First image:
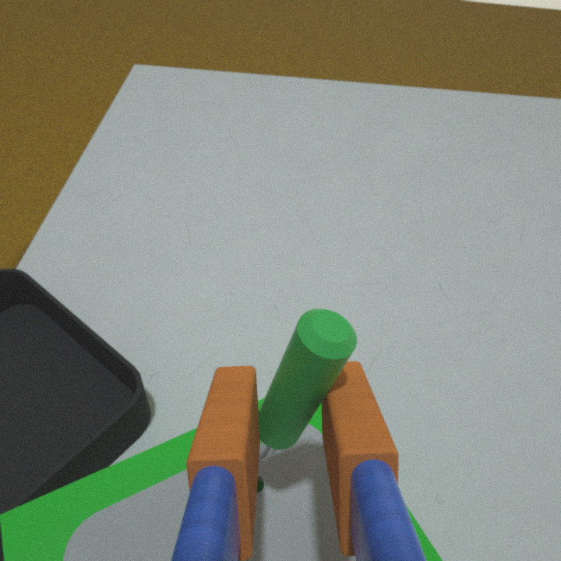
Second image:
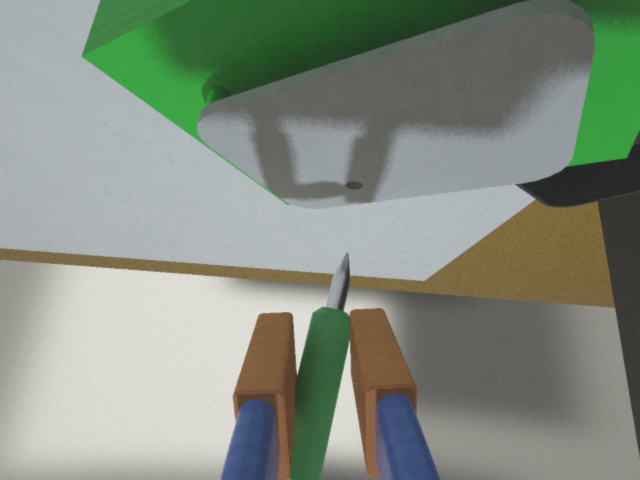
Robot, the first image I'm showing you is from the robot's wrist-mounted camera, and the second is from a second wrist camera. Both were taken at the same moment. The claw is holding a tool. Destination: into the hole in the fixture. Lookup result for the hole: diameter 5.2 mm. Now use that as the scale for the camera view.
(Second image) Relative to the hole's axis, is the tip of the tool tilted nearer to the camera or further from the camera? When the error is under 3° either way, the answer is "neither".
neither
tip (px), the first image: (261,457)
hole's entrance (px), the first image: (255,483)
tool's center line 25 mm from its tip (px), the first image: (285,412)
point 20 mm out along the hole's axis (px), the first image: (258,457)
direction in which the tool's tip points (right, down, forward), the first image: [-0.24, 0.68, 0.69]
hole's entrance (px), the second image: (354,185)
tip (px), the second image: (347,253)
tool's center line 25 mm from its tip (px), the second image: (326,344)
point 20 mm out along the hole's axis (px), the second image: (350,251)
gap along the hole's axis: 20.7 mm
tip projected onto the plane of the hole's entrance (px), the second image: (351,185)
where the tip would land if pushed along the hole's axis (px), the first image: (258,483)
